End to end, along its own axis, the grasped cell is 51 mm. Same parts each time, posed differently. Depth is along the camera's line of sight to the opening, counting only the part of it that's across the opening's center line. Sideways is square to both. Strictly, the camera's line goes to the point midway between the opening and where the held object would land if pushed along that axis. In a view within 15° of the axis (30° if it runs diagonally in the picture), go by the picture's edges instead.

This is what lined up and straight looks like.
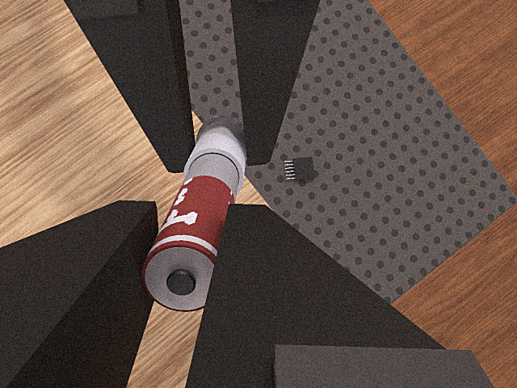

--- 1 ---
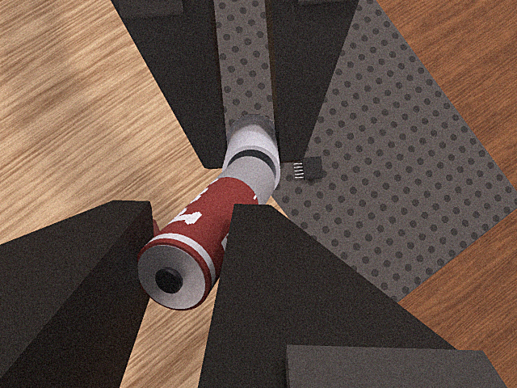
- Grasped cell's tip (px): [250, 180]
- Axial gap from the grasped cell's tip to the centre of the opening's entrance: 5.4 mm

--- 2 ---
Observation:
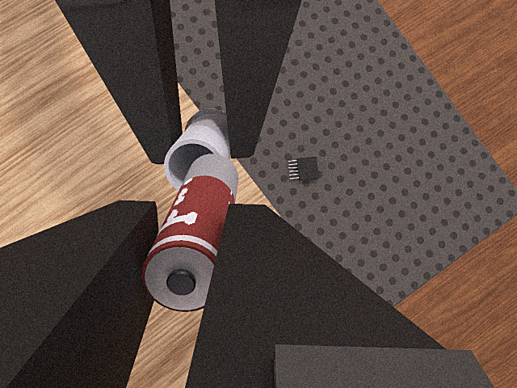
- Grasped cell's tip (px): [213, 177]
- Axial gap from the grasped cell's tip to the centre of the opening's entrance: 0.4 mm

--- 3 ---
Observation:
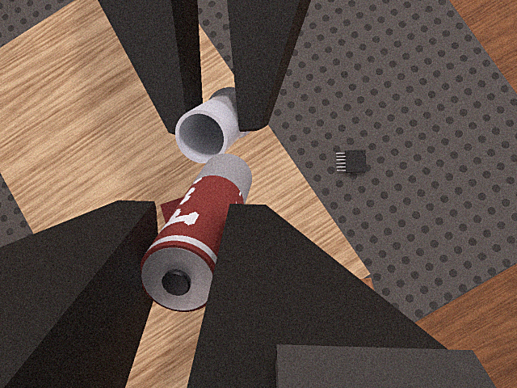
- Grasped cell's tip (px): [227, 177]
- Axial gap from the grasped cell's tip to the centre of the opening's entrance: 13.2 mm
